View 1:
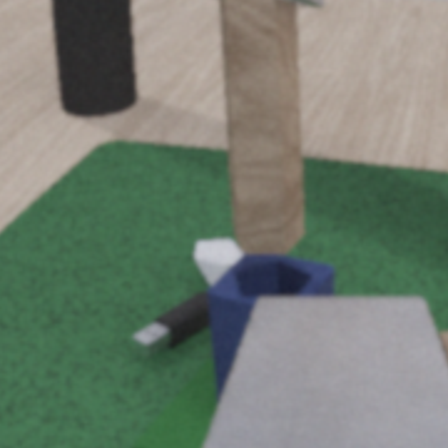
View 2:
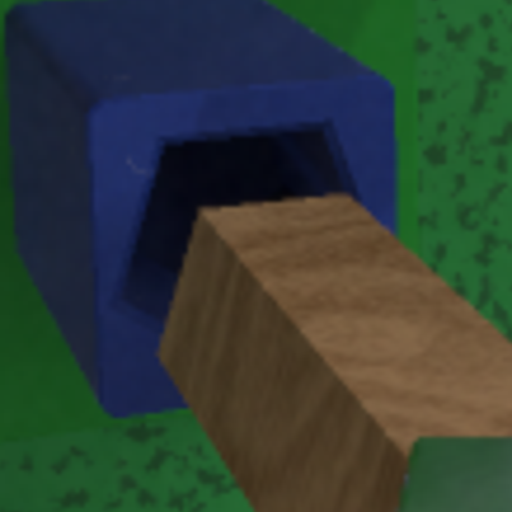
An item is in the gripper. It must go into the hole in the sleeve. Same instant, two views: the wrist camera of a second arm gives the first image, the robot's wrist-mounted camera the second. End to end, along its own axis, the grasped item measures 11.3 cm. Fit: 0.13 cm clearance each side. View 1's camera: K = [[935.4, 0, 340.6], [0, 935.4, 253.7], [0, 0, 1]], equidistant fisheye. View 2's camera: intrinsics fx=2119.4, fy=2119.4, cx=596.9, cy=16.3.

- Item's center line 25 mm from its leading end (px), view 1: [263, 164]
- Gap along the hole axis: 13.4 mm
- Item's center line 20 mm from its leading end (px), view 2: [339, 375]
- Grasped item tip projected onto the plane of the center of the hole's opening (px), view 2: [241, 260]

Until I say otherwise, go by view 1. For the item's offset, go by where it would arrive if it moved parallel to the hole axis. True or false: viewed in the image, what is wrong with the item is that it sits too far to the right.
False

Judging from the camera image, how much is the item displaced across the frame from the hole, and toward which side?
0.9 mm toward the left

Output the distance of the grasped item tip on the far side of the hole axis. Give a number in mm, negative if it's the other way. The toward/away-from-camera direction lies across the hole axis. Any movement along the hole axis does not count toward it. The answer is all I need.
1.5

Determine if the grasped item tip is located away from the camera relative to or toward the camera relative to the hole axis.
Away
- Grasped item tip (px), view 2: [277, 301]
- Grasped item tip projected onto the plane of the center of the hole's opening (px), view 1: [268, 276]
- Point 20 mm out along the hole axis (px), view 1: [269, 221]
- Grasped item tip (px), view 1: [267, 238]
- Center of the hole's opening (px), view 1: [271, 278]
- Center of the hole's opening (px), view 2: [250, 245]
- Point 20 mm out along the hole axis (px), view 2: [305, 306]

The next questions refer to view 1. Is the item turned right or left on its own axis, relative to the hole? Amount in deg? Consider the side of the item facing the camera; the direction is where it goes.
0°

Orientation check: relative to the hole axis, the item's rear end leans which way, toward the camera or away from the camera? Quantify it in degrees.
0°
